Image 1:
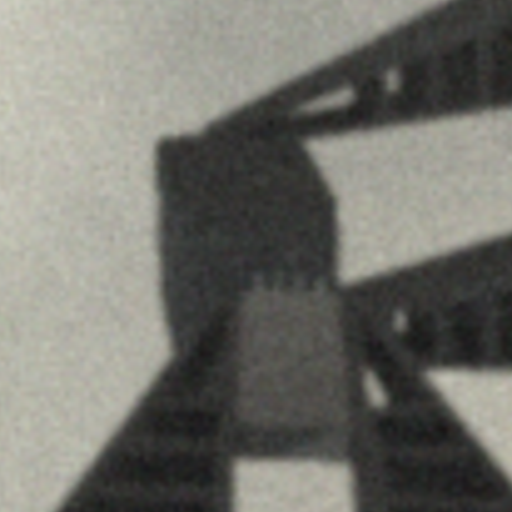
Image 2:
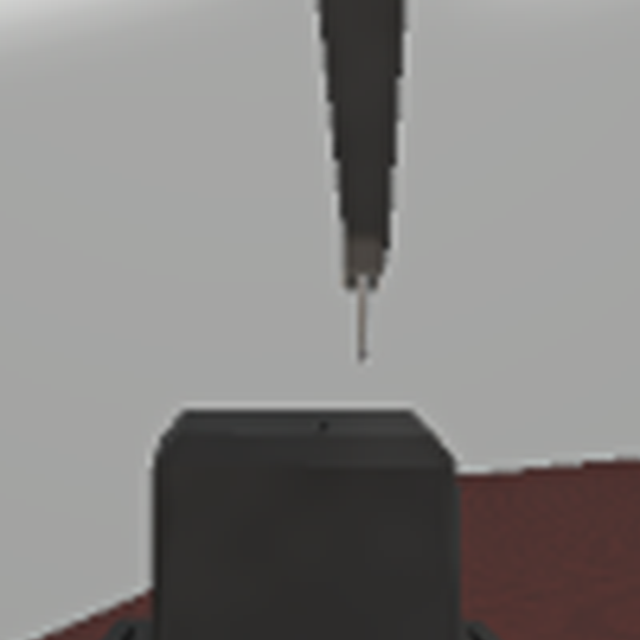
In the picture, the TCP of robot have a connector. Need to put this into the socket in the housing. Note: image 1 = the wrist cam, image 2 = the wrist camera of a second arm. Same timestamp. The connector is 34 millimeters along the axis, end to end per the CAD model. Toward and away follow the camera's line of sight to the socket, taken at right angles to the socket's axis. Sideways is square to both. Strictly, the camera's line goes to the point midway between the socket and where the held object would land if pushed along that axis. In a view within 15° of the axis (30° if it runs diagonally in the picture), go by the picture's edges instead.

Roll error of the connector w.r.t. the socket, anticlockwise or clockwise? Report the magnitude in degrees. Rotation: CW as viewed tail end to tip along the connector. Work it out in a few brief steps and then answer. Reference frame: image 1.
Across its tip, its midline runs from [254, 278] to [323, 281]
Matched to the socket, that would run from [254, 281] to [323, 278]
So it's rolled about 4° clockwise
Final answer: Clockwise, 4 degrees
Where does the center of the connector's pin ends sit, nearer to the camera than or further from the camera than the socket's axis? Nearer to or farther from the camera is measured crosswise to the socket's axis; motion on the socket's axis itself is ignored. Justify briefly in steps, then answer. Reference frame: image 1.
Image 1: tip at [288, 279], socket at [278, 288]
Image 2: tip at [363, 357], socket at [321, 424]
Let g be the gap along the axis, d the offset away from image 1's camera, and s the offset to the right in image 1
s ≈ 1.6 mm
In image 1 it looks -0.4 mm out along the axis: 0.46 g + 0.89 d - 0.01 s = -0.4
In image 2 it looks 5.6 mm out along the axis: 0.99 g - 0.05 d - 0.11 s = 5.6
Solving: g = 5.7 mm, d = -3.4 mm
Final answer: Nearer
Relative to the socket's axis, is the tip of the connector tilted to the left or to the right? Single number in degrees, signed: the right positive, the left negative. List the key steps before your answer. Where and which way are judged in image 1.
Tip at [288, 279]
30 mm back along its center line: [293, 421]
If it were straight, that would be at [346, 417]
The difference has a component of 51.0 px to the left
At about 10.1 px/mm, that's 51.0 / 10.1 = 5.0 mm
Its tail end leans asin(5.0 / 30) = 10° that way, so its tip points to the right
Final answer: 10
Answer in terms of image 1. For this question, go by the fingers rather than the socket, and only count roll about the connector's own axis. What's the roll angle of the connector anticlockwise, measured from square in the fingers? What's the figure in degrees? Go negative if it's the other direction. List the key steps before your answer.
Across its tip, its midline runs from [254, 278] to [323, 281]
Square in the fingers, that would run from [254, 278] to [323, 281]
So it's rolled about 0°
Final answer: 0
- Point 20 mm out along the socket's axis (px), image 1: [312, 372]
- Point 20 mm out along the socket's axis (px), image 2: [320, 191]
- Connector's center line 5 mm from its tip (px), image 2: [362, 299]
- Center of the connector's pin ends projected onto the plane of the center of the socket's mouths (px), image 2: [364, 425]
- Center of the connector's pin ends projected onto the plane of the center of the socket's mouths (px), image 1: [279, 259]
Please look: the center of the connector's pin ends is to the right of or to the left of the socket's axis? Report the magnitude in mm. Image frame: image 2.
Right, 3.8 mm
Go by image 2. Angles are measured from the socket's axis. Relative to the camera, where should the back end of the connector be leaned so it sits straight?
Toward the camera
